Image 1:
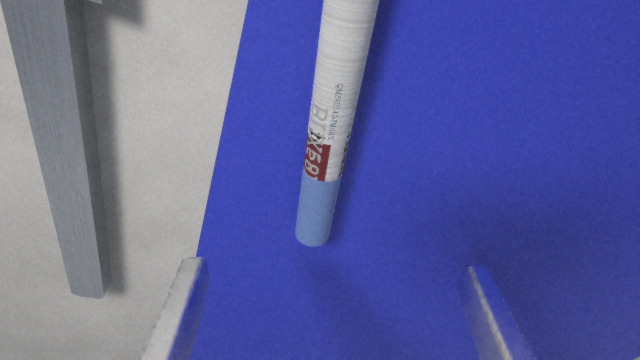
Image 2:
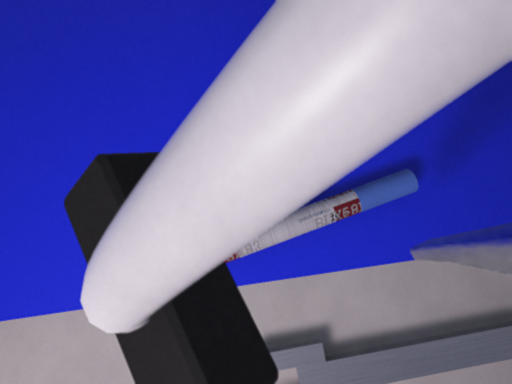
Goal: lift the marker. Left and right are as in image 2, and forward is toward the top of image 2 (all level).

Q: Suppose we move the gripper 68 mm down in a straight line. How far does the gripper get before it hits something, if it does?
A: About 57 mm
